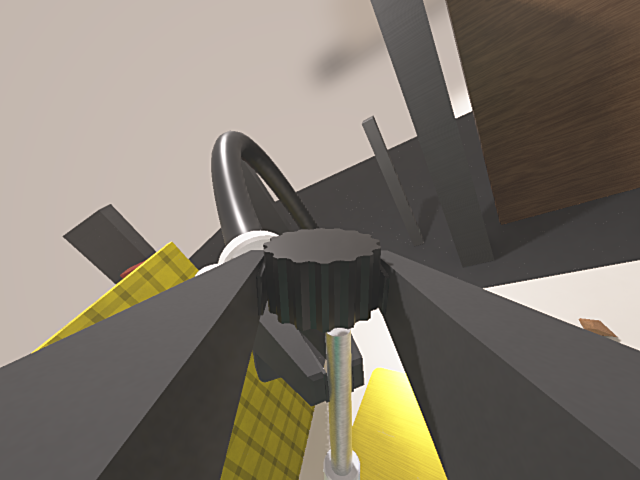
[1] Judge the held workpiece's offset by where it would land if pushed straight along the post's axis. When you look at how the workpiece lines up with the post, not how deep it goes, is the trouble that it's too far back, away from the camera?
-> No
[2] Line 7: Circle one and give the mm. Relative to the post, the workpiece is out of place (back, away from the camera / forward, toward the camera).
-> Forward, toward the camera, 4.5 mm
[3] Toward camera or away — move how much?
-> 4.5 mm away from the camera.
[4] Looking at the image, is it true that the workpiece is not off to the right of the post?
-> Yes
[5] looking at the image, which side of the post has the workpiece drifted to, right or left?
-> left
